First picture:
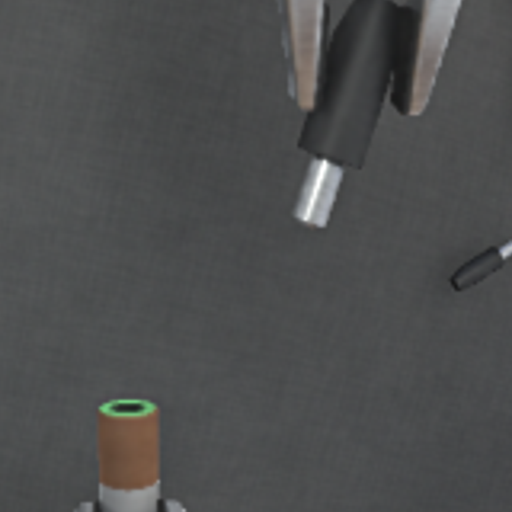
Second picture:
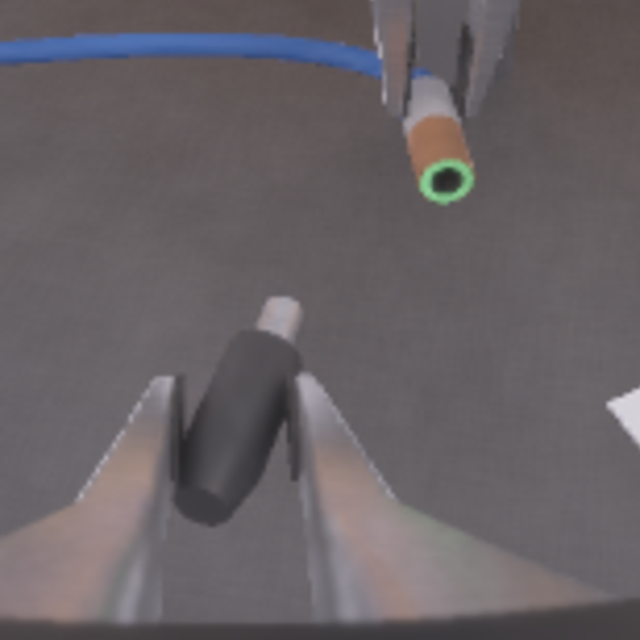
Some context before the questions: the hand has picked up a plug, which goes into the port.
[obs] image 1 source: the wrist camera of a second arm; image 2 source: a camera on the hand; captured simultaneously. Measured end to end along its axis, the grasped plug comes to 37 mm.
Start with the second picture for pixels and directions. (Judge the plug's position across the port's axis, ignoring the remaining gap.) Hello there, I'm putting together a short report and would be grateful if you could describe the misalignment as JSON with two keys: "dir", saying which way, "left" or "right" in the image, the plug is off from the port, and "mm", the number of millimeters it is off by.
{"dir": "left", "mm": 27.1}
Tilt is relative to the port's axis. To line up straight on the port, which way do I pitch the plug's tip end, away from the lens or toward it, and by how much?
Toward the lens, 9°
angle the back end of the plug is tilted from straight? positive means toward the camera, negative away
+9°
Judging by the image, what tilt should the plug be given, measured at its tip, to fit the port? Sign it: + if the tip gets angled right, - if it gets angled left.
-16°
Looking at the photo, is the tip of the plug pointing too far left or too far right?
It's pointing too far right.
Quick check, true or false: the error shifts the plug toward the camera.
True
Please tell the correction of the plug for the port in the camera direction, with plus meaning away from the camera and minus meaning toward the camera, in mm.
+6.1 mm
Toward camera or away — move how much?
6.1 mm away from the camera.
